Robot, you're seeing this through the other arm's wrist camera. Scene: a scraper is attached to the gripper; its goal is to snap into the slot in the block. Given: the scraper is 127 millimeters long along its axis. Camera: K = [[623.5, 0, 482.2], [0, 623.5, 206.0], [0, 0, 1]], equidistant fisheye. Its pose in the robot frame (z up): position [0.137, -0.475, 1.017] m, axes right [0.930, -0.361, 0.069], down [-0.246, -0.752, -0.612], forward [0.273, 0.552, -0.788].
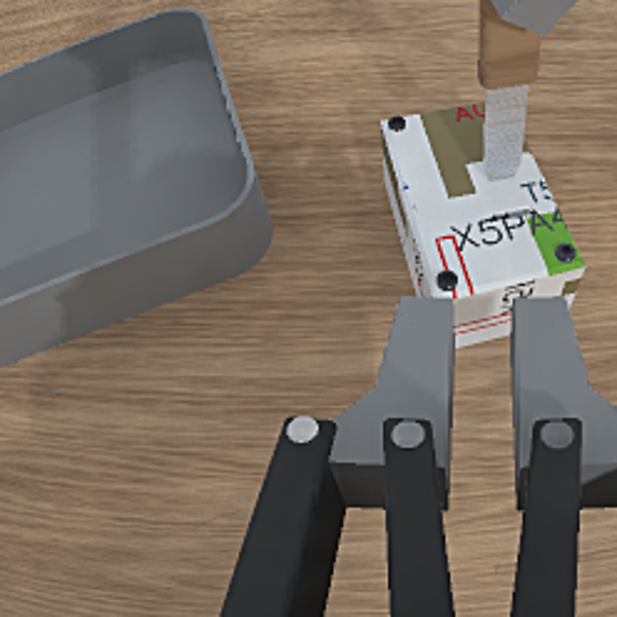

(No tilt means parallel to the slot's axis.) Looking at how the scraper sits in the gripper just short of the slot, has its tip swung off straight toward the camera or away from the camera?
Its tip has swung 2° away from the camera.

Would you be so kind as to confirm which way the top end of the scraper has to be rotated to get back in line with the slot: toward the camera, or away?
Away

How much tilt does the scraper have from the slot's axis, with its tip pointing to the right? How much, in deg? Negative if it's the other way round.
+3

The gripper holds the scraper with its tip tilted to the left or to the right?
The tip is tilted to the right.

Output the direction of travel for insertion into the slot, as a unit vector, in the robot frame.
[0.00, 0.00, -1.00]

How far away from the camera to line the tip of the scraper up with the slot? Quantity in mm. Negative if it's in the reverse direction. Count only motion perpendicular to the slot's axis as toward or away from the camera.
-14.1

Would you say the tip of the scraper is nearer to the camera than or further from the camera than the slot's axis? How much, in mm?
Further, 14.1 mm

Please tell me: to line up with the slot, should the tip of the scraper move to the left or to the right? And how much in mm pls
Right, 5.0 mm

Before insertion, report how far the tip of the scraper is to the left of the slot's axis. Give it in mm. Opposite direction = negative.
+5.0

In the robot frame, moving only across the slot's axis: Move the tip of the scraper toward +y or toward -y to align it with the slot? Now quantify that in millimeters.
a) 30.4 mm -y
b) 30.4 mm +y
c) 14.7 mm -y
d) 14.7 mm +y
c

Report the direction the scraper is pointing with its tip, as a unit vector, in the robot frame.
[0.06, 0.01, -1.00]

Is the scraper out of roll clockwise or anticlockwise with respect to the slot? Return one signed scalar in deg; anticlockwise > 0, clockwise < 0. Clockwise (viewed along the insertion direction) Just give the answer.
-4
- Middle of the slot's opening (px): (510, 213)
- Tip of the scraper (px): (501, 179)
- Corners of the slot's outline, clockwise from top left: (489, 215), (529, 206), (531, 212), (491, 220)
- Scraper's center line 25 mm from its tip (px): (504, 130)
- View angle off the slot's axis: 38°
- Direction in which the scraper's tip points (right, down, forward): [-0.02, 0.58, 0.81]
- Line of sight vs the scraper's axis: 38°
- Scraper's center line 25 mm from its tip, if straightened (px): (508, 128)
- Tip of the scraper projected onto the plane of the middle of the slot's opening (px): (501, 179)
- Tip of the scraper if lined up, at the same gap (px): (510, 212)
